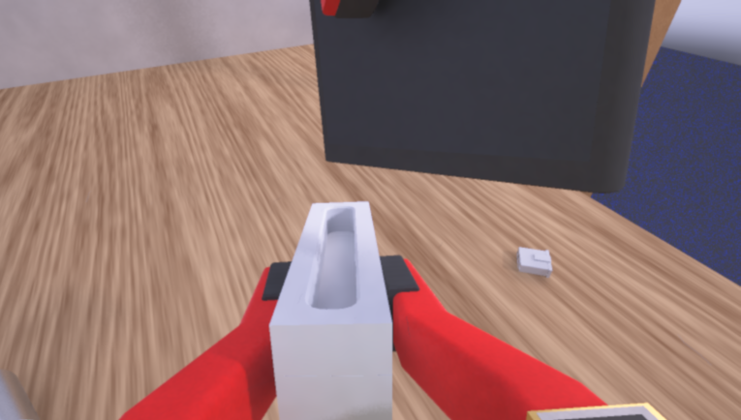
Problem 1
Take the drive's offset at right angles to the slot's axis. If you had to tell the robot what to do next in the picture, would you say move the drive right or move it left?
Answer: I'd say move it left.
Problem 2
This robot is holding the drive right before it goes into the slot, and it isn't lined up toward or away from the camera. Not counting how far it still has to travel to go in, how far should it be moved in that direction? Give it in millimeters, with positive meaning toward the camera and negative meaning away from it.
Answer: -7.1 mm
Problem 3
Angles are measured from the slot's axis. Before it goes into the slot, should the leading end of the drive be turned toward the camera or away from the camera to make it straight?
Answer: toward
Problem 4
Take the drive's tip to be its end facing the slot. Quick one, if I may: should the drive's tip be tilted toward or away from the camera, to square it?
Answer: Toward
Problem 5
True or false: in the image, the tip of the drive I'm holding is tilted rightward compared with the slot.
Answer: True
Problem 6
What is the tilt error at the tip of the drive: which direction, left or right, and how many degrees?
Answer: Right, 2°
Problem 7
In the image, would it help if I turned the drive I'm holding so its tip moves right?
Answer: No
